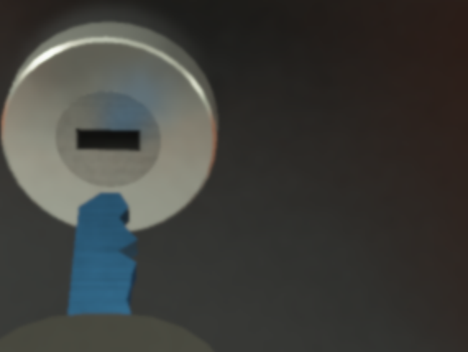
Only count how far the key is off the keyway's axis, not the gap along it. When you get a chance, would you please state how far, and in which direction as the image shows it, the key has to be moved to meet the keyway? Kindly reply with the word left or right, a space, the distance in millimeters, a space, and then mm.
left 1.9 mm
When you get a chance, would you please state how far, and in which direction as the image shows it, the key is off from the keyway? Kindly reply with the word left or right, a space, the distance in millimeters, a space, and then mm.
right 1.9 mm
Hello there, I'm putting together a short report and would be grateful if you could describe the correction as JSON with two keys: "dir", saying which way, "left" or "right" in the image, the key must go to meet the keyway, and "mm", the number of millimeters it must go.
{"dir": "left", "mm": 1.9}
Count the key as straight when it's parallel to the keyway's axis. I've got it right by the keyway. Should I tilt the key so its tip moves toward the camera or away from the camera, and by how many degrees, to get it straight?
Tip away from the camera, 8°
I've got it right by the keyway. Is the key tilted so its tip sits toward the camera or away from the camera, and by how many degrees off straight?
Tip toward the camera, 8°
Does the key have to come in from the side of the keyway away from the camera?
Yes
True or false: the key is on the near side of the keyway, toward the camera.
False
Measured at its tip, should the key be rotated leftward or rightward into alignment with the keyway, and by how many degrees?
Rightward, 5°
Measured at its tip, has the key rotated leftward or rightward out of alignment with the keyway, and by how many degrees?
Leftward, 5°
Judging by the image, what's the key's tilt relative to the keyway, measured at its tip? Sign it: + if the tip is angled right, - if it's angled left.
-5°
